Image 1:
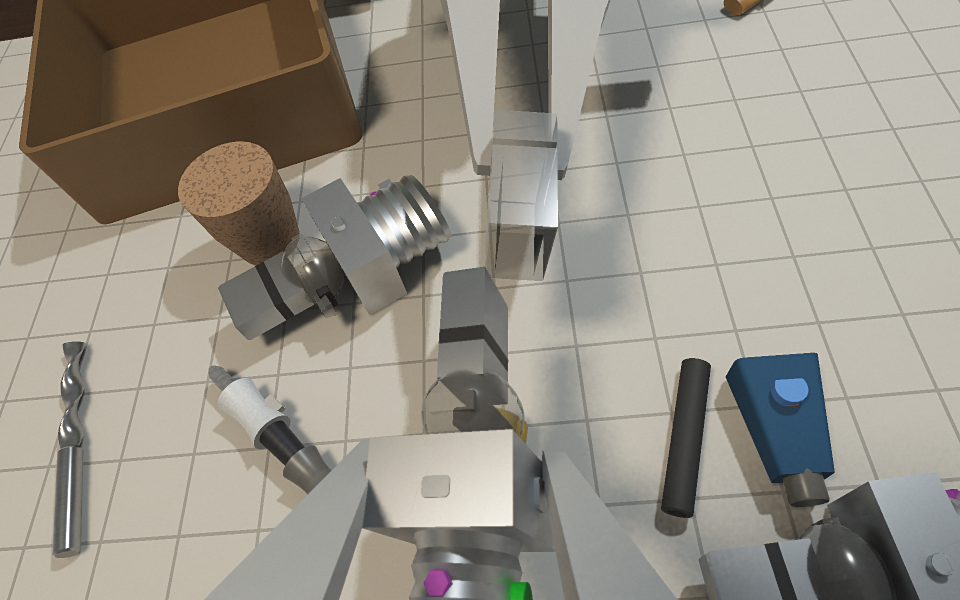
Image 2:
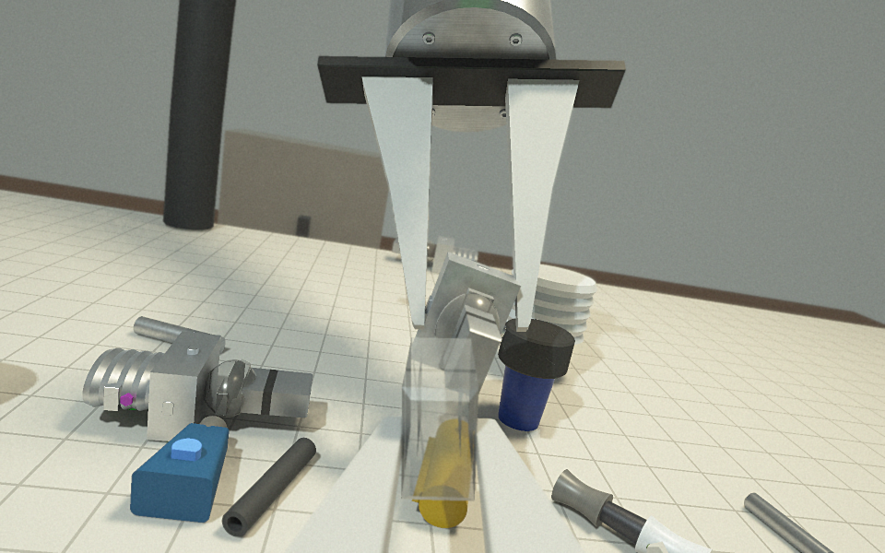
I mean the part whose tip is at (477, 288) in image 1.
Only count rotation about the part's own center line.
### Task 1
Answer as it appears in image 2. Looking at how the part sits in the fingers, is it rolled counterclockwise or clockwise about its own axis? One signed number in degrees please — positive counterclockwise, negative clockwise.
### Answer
-19.4
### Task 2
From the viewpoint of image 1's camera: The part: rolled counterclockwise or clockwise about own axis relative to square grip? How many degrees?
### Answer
Counterclockwise, 19.4°
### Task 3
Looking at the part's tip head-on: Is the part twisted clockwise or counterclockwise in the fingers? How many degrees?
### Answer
Clockwise, 19.4°
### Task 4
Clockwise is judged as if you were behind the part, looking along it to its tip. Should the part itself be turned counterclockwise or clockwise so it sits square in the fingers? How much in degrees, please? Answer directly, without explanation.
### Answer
Clockwise, 19.4°
